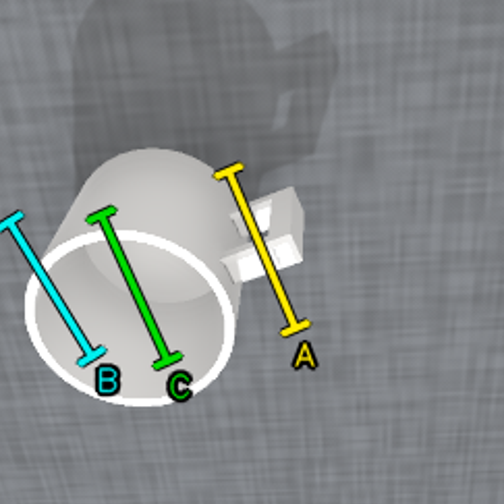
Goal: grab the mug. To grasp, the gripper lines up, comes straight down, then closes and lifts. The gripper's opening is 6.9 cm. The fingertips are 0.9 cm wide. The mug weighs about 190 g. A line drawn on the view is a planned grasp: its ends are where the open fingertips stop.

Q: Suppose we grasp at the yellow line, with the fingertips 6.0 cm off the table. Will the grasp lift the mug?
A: Yes
